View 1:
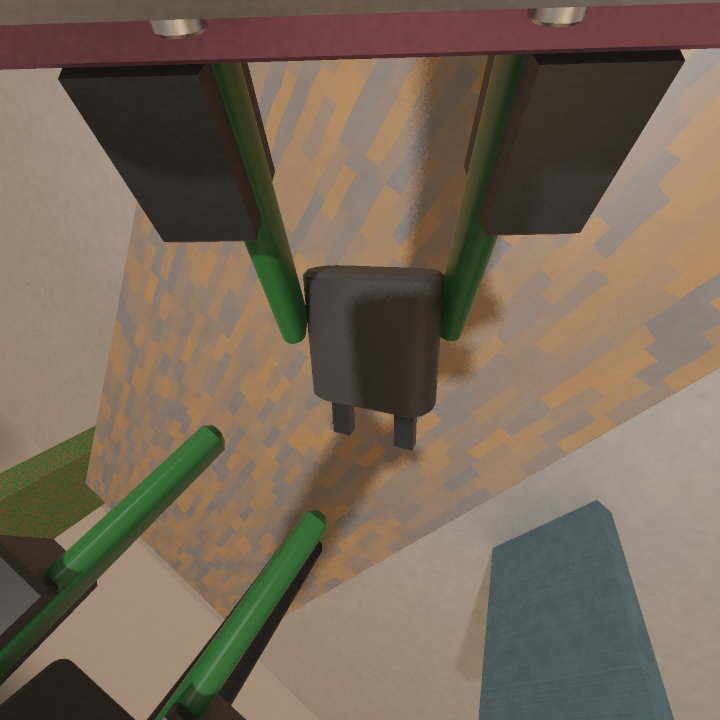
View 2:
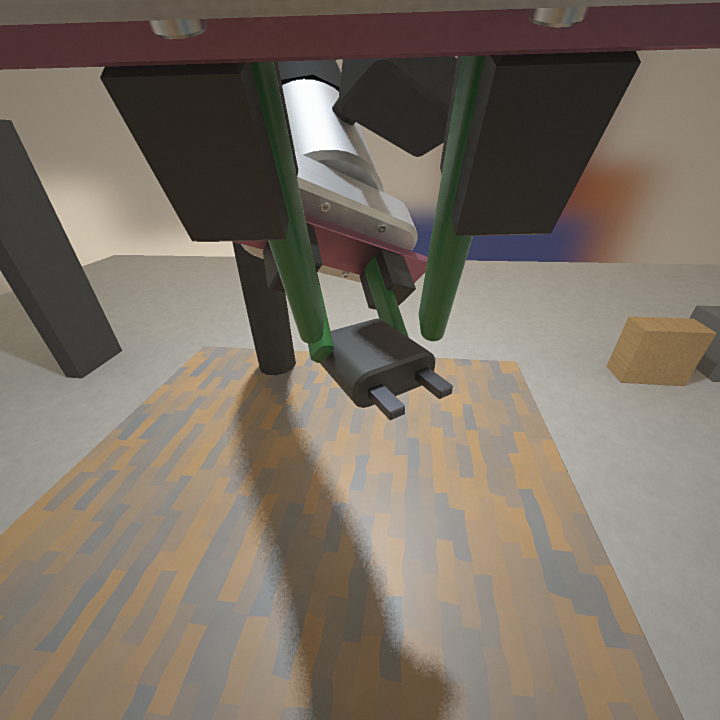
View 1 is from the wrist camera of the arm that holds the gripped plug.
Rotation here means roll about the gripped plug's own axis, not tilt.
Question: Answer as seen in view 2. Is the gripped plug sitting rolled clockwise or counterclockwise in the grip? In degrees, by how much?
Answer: counterclockwise, 23 degrees
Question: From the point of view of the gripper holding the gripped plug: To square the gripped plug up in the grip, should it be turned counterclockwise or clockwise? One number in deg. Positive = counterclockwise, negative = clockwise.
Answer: 23
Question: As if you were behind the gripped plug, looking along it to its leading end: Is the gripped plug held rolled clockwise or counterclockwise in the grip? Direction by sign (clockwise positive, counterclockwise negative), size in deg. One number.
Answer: 23
